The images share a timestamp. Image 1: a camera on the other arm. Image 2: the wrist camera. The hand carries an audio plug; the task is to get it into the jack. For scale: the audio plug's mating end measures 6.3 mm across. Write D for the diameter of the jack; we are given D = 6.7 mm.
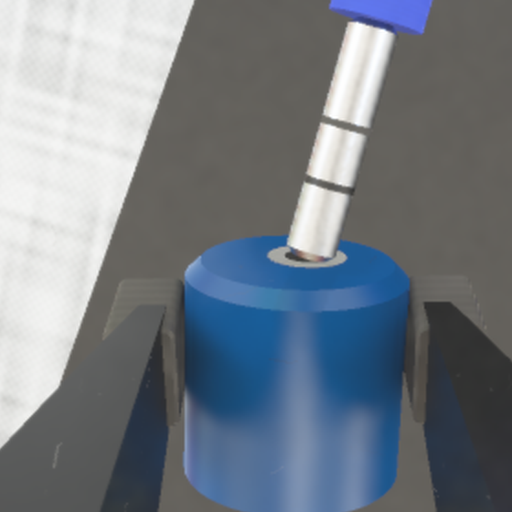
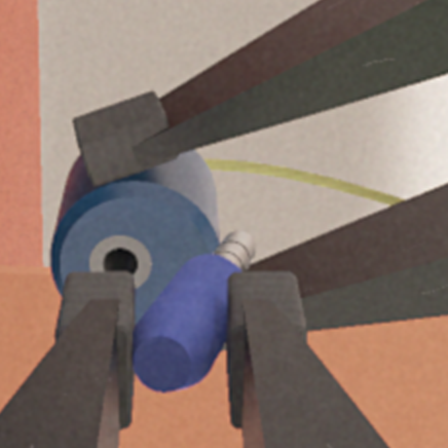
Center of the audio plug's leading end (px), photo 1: [309, 257]
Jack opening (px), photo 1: [307, 256]
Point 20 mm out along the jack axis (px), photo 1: [312, 120]
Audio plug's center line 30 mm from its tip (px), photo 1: [375, 21]
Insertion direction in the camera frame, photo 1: [-0.04, 0.95, 0.30]
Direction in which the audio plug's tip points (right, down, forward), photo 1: [-0.27, 0.95, 0.16]
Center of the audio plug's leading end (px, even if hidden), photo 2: [239, 246]
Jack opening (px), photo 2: [120, 263]
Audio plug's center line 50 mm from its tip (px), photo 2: [186, 328]
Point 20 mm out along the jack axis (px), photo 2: [115, 313]
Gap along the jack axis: 6.4 mm
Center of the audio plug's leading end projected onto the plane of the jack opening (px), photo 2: [238, 232]
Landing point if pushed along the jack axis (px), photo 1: [307, 305]

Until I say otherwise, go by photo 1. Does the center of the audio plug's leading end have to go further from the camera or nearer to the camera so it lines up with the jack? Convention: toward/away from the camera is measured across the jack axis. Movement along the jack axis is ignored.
Further

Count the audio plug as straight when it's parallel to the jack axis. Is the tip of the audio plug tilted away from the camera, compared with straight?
No

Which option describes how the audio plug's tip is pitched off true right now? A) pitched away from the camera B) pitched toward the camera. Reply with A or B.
B

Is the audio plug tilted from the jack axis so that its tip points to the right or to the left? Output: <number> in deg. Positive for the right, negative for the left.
-13

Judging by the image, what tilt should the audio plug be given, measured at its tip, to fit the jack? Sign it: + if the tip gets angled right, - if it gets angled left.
13°
